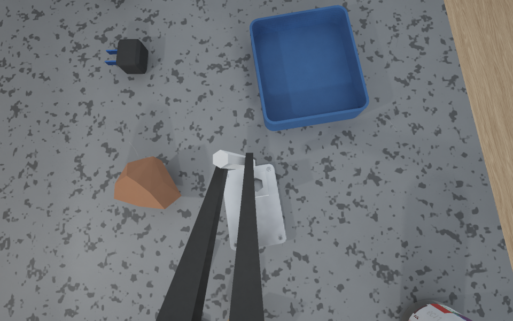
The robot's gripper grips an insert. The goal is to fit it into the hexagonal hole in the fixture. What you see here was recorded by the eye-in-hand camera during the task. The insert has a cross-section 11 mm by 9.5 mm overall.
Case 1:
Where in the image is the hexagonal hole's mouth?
[256, 184]
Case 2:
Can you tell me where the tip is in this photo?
[249, 163]
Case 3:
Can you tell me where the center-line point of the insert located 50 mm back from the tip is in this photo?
[228, 160]
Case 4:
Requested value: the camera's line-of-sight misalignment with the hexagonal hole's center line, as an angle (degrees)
4.6 degrees
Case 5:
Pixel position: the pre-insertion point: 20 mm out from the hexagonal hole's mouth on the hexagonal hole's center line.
[255, 182]
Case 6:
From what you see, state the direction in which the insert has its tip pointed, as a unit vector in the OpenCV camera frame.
[0.25, 0.06, 0.97]
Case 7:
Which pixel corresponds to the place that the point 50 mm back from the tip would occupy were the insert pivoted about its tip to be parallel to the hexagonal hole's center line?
[244, 151]
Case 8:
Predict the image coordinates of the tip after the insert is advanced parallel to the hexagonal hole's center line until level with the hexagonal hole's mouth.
[250, 165]
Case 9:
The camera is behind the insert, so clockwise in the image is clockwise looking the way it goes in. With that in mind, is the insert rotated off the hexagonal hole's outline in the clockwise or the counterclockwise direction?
It's rotated off in the clockwise direction.
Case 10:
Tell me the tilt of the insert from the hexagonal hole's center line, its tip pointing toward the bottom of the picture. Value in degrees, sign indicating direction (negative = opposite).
-6.0
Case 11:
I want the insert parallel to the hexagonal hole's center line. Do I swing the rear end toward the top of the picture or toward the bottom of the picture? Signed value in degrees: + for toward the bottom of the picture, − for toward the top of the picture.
-6.0
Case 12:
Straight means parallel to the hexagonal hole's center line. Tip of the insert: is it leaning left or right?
Right.
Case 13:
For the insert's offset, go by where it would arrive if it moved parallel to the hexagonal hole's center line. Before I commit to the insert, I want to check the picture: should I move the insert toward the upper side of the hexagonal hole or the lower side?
Move it toward the lower side in the picture.
